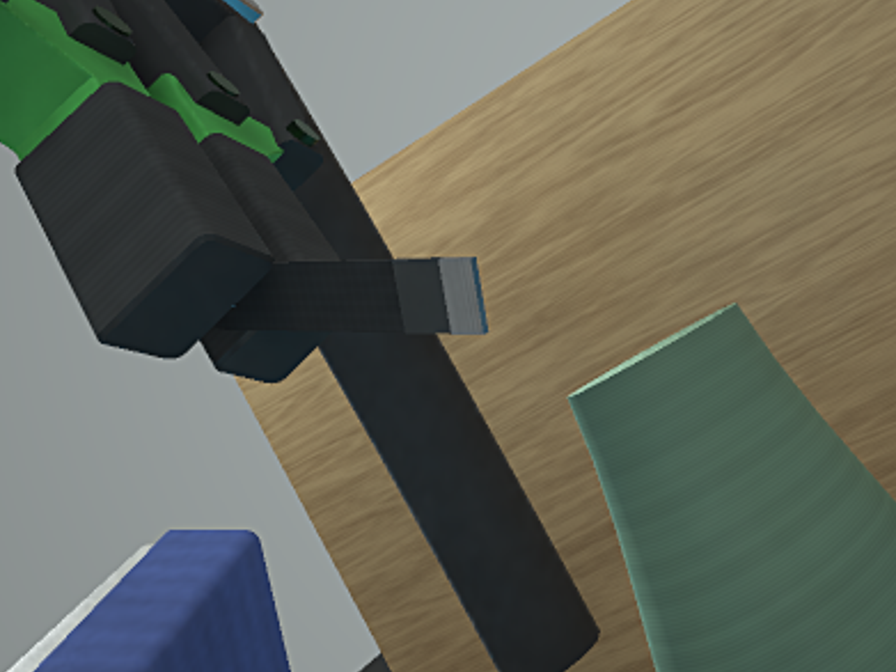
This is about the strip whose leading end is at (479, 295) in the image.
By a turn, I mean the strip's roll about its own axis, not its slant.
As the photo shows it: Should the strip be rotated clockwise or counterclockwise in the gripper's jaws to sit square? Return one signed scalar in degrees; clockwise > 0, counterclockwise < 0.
+31.5
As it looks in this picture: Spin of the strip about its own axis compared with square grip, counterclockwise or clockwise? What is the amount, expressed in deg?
counterclockwise, 31.5°
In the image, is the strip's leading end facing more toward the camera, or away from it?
toward
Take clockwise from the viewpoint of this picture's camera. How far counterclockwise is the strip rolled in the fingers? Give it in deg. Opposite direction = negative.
+31.5
